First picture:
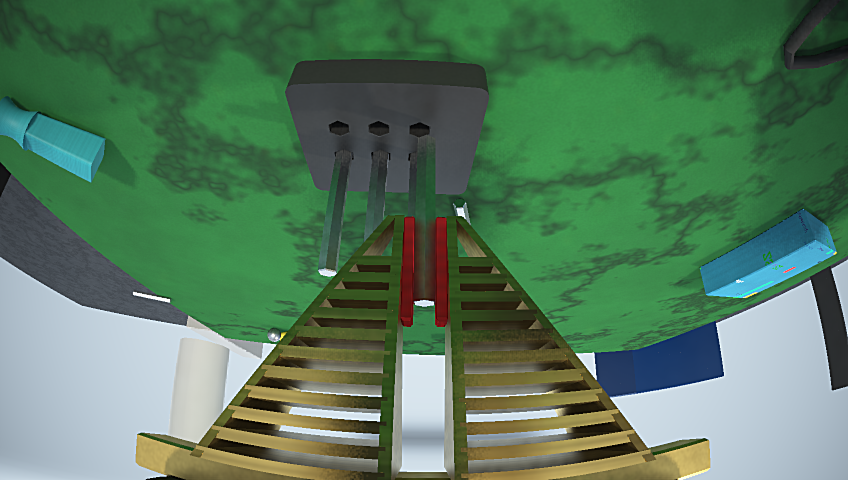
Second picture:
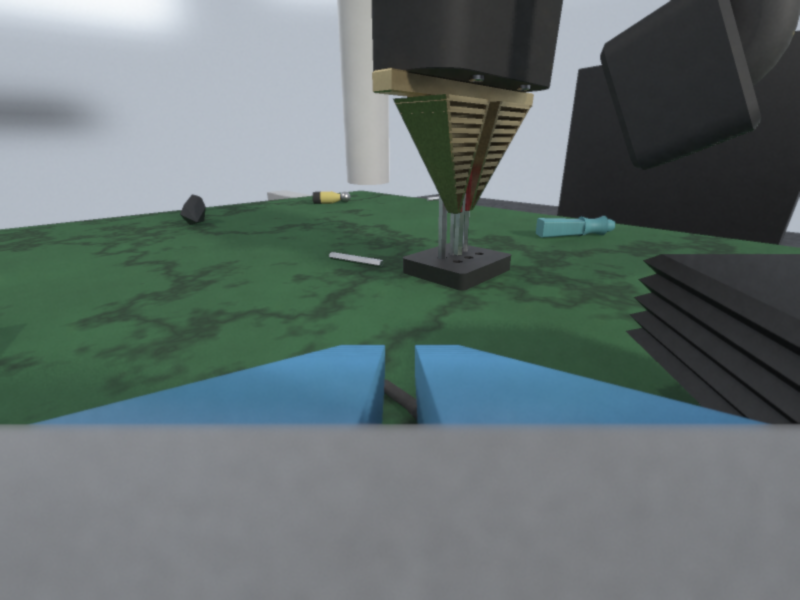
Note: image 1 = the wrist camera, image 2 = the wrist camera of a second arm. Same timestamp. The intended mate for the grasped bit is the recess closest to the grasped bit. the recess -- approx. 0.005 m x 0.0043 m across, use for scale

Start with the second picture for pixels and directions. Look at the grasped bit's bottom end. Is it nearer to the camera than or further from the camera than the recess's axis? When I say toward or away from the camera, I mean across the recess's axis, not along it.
nearer
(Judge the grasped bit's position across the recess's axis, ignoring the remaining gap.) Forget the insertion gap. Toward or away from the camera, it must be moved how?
Away from the camera
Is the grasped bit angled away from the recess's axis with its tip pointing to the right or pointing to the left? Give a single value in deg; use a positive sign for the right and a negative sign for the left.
-1
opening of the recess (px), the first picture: [419, 130]
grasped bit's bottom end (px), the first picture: [426, 140]
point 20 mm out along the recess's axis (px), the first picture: [417, 208]
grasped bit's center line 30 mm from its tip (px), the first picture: [424, 274]
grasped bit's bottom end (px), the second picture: [458, 254]
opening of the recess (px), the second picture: [457, 261]
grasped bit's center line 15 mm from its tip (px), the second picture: [459, 222]
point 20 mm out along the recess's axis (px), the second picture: [459, 219]
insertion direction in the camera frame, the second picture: [0.02, 0.92, 0.39]
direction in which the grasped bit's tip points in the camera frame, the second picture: [0.01, 0.91, 0.40]
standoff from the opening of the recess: 3.9 mm
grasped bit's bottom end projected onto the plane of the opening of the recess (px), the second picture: [457, 262]
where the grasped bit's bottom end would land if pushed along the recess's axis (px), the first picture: [426, 127]
